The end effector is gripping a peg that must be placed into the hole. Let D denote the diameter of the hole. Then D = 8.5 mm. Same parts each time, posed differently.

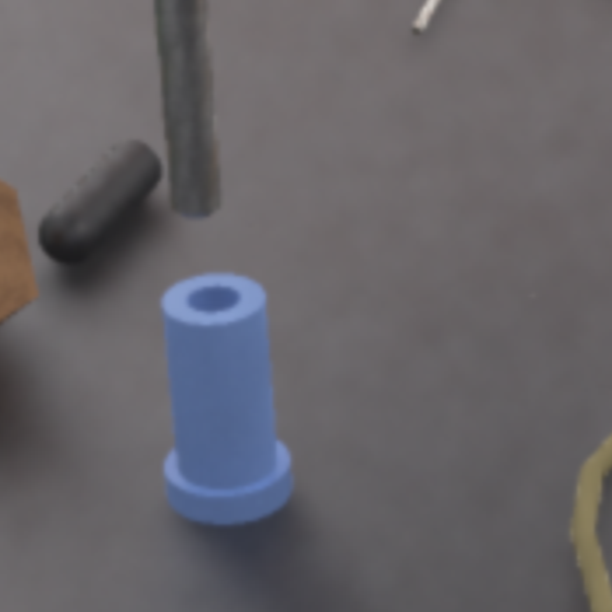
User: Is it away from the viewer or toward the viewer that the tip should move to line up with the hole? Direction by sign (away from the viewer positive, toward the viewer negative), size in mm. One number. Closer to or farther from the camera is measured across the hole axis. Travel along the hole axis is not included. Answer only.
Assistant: 4.4

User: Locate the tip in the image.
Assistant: (197,210)

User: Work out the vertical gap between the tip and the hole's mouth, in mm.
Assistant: 17.7

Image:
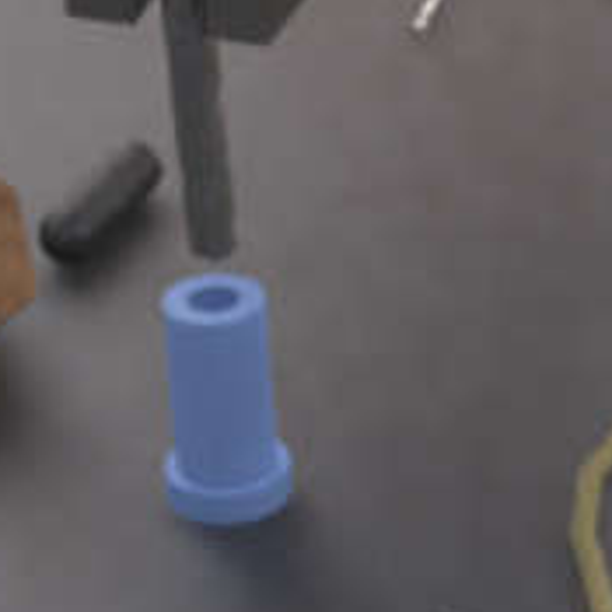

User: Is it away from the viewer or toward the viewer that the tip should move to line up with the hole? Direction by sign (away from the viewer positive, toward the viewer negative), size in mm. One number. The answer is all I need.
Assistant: 1.2

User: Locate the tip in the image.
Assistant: (214,251)

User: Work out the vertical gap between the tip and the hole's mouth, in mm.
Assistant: 8.9

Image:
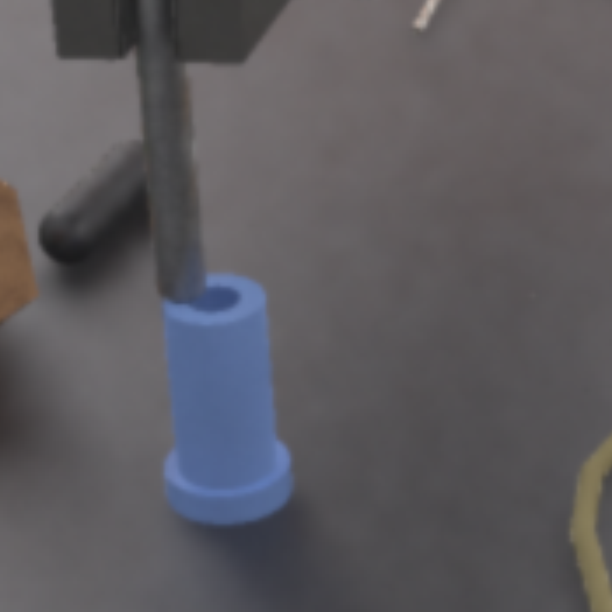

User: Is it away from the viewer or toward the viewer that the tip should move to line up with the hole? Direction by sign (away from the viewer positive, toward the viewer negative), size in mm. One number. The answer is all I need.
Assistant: -1.7

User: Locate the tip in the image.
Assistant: (182,295)

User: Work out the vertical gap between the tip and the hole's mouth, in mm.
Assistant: 0.2

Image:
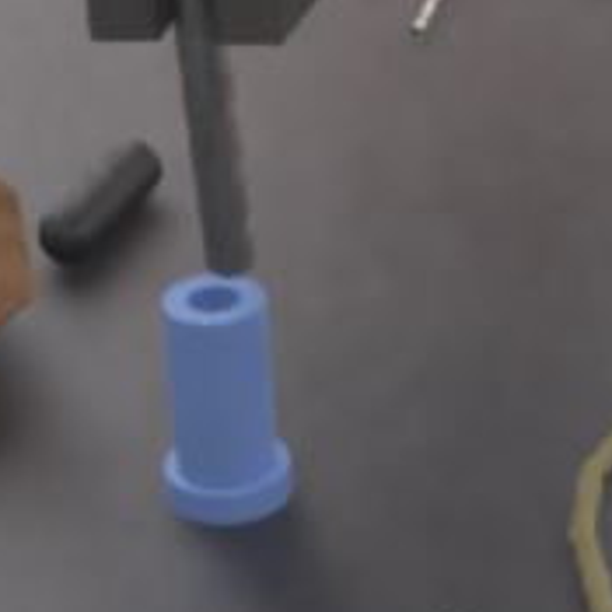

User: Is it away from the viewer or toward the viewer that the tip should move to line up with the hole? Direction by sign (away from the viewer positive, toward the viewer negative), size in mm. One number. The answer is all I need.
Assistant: 1.6

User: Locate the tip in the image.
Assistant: (231,269)

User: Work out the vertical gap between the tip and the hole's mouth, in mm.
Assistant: 5.7

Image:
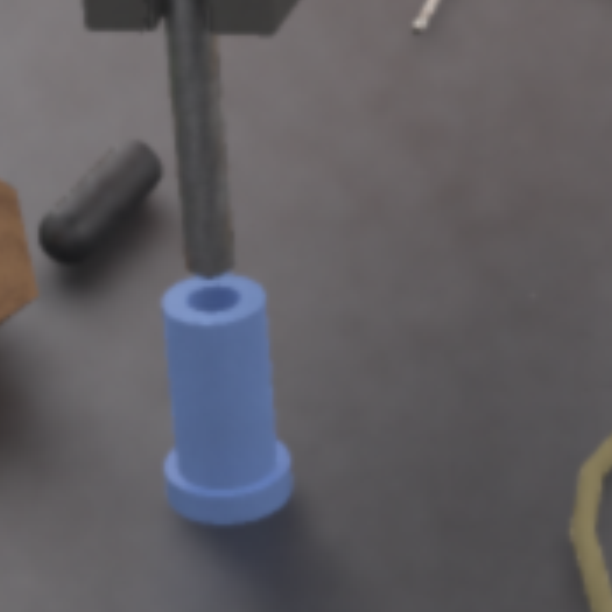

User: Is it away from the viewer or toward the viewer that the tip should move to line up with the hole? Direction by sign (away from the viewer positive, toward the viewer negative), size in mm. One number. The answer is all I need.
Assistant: 0.0

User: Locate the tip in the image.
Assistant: (211,270)

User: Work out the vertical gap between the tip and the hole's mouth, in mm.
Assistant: 5.0

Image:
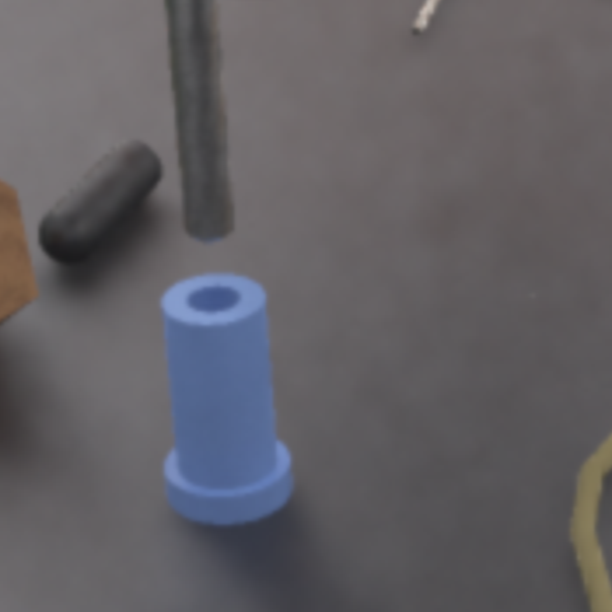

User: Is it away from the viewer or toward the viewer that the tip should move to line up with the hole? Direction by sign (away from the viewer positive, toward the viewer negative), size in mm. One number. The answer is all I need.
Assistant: -1.4

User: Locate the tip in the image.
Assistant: (210,234)

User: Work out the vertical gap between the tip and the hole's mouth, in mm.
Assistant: 10.5

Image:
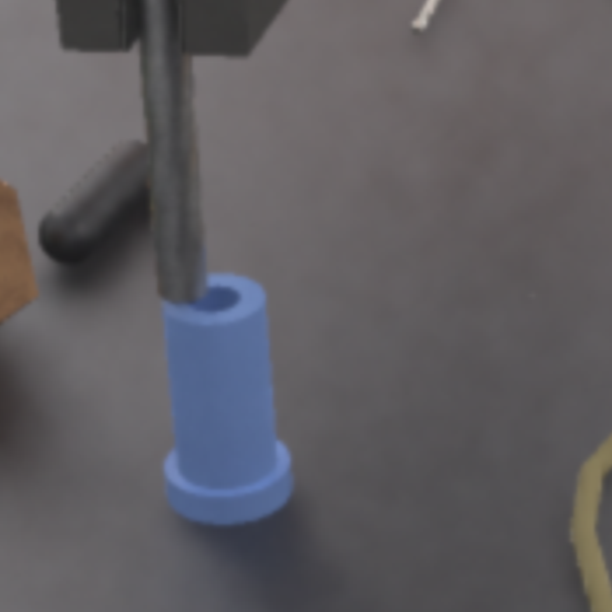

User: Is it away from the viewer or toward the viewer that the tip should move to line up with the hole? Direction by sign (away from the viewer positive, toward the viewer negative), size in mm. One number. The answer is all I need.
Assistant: 1.8

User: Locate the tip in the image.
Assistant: (183,297)

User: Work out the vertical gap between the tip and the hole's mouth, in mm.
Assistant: 1.6
